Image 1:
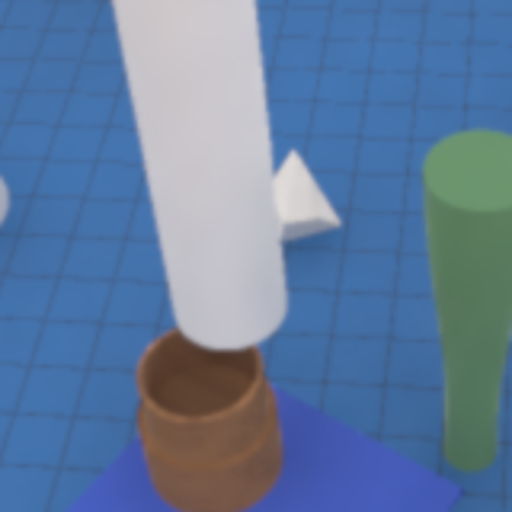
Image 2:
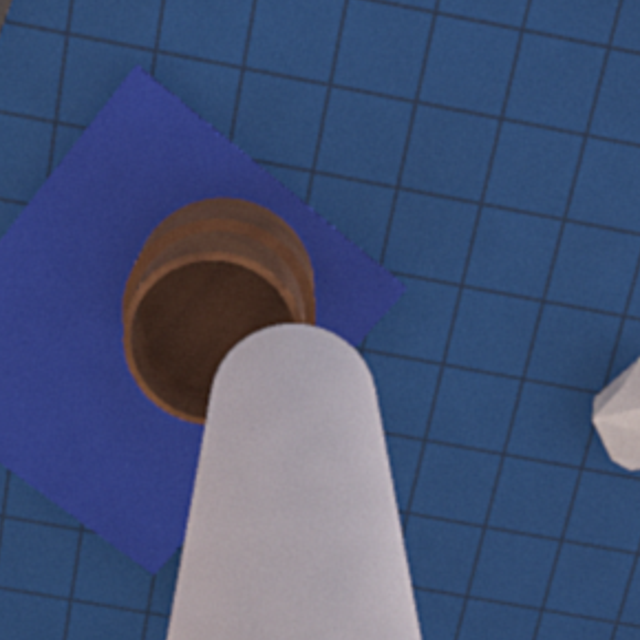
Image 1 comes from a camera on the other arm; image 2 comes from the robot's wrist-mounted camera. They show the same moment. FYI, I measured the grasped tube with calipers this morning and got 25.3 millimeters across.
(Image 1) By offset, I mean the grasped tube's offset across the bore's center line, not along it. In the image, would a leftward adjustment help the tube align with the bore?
Yes
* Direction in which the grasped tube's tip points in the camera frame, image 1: [0.04, 0.68, 0.73]
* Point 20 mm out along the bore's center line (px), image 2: (205, 381)
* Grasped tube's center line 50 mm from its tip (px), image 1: (206, 142)
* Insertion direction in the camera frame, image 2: [0.00, -0.32, 0.95]
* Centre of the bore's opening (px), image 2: (213, 341)
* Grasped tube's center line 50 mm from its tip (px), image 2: (293, 542)
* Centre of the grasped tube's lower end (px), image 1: (230, 305)
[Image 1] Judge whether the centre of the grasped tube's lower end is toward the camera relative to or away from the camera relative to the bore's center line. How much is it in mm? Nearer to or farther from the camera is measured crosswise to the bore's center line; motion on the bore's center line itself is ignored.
Away, 12 mm
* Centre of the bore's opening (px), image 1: (199, 370)
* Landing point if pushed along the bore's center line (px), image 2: (293, 389)
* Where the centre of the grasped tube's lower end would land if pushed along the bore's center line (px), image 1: (233, 324)
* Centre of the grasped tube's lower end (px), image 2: (293, 403)
